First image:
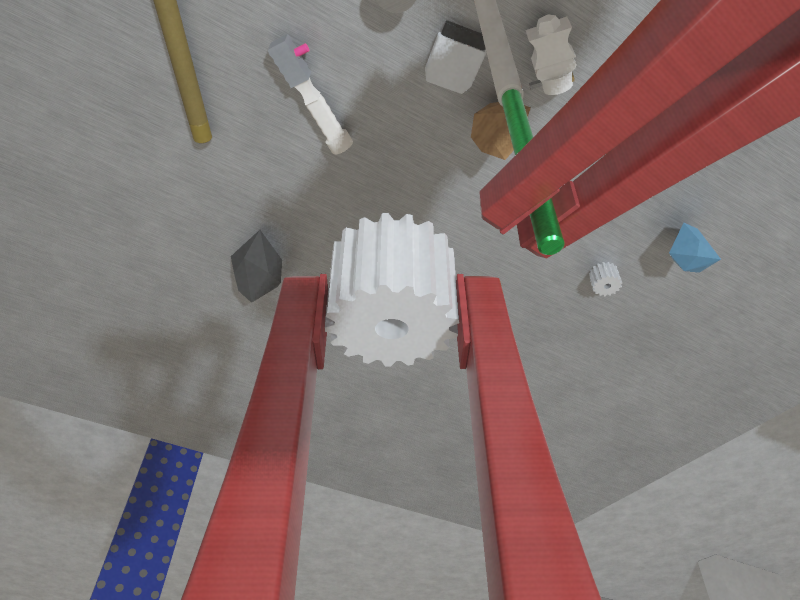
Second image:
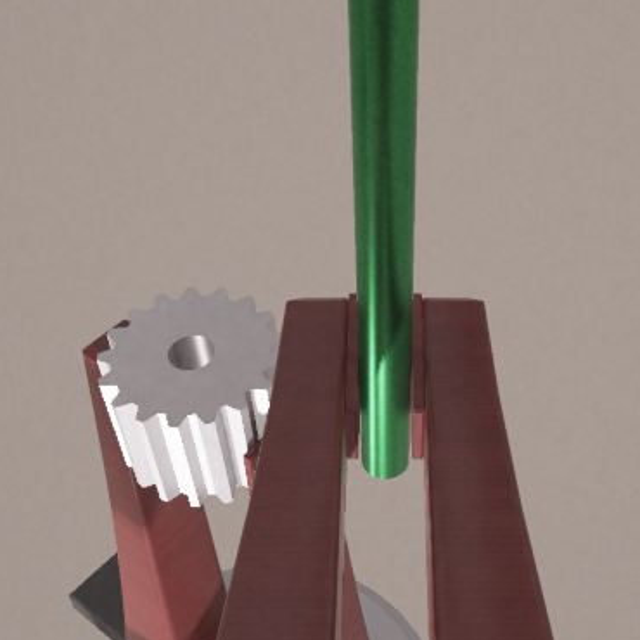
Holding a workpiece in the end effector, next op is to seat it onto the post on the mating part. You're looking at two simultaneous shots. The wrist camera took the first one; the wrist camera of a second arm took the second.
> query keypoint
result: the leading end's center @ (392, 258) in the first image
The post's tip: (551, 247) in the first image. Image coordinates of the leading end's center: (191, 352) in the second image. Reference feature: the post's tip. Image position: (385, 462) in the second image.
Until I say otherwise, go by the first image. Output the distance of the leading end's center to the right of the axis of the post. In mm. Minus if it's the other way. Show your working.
Leading end at (392, 258), post at (551, 247)
Gap along the axis ≈ 2.9 mm
Pushed straight on, it lands at (392, 248)
Its miss has a component of 157.4 px left
Scale that way ≈ 5.24 px/mm
Offset = 157.4 / 5.24 = 30.0 mm
Answer: -30.0
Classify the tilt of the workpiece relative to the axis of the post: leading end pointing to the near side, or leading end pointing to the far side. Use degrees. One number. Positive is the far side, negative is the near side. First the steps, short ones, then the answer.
Leading end at (392, 258)
10 mm back along its center line: (392, 299)
If it were straight, that would be at (393, 297)
The difference has a component of 1.5 px to the far side
At about 3.87 px/mm, that's 1.5 / 3.87 = 0.4 mm
Its rear end leans asin(0.4 / 10) = 2° that way, so its leading end points to the near side
Answer: -2
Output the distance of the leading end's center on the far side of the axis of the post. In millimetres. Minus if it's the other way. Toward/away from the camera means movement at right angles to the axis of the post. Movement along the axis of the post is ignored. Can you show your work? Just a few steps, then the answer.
The first image: leading end at (392, 258), post at (551, 247)
The second image: leading end at (191, 352), post at (385, 462)
Let g be the gap along the axis, d the offset away from the first image's camera, and s the offset to the right in the first image
s ≈ -30.0 mm
In the first image it looks -5.9 mm out along the axis: 0.71 g + 0.7 d + 0.13 s = -5.9
In the second image it looks -13.5 mm out along the axis: 0.61 g - 0.51 d + 0.61 s = -13.5
Solving: g = 3.0 mm, d = -5.9 mm
Answer: -5.9
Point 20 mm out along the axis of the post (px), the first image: (573, 327)
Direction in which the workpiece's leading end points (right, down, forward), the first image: [0.00, -0.77, 0.64]
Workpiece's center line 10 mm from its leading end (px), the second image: (203, 403)
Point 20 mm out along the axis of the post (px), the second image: (385, 563)
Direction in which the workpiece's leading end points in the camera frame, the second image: [-0.02, -0.69, -0.72]
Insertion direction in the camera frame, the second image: [0.00, -0.72, -0.70]
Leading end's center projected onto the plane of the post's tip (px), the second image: (187, 335)
